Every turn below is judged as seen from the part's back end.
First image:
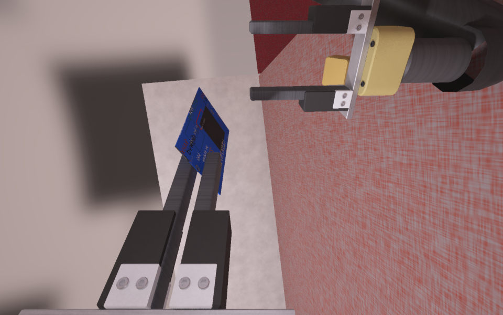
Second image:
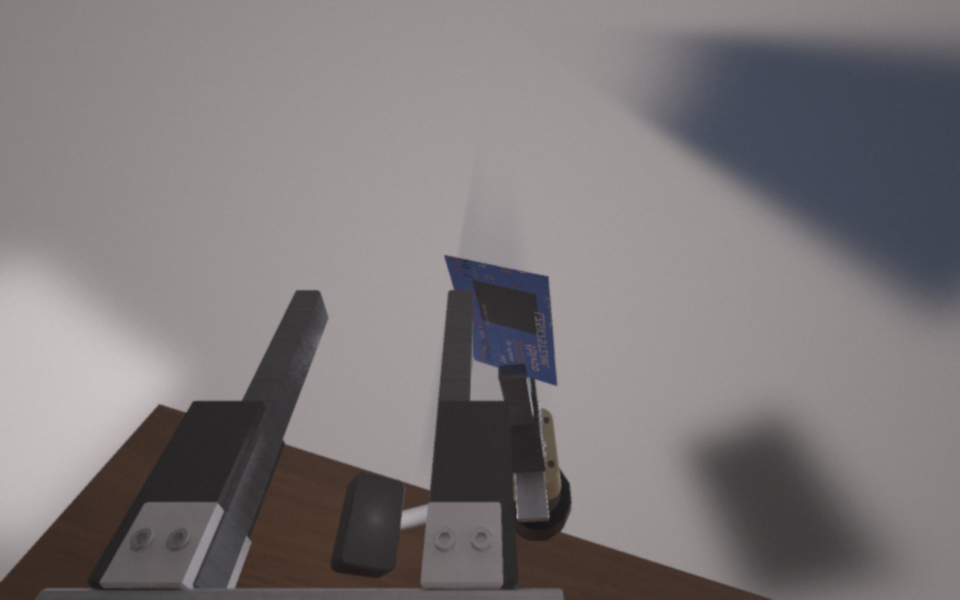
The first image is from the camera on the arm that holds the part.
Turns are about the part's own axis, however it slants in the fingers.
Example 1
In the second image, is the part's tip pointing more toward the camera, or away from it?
toward

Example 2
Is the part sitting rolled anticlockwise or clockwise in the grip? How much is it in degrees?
anticlockwise, 26°

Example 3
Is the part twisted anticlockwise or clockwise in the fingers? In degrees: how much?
anticlockwise, 26°
